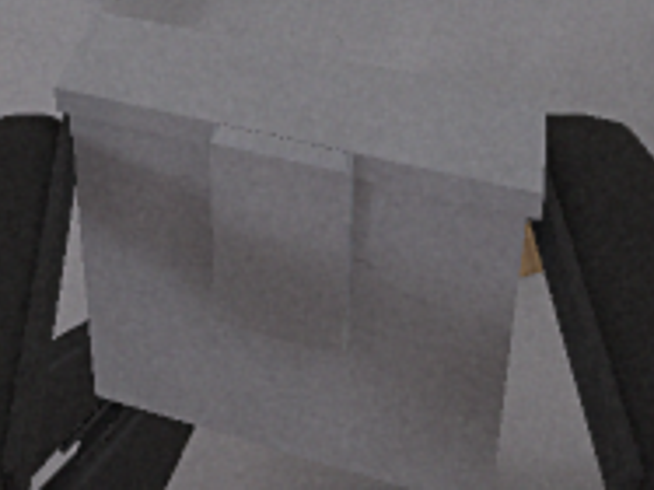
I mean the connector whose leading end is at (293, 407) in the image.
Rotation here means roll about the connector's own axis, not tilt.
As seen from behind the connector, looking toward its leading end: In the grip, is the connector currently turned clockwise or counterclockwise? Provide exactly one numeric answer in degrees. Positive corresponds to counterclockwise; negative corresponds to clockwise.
-16
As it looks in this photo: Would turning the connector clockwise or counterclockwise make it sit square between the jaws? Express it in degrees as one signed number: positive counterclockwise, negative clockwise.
16
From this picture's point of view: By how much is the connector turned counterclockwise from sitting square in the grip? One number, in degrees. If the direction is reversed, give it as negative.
-16
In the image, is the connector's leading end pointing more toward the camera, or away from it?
away
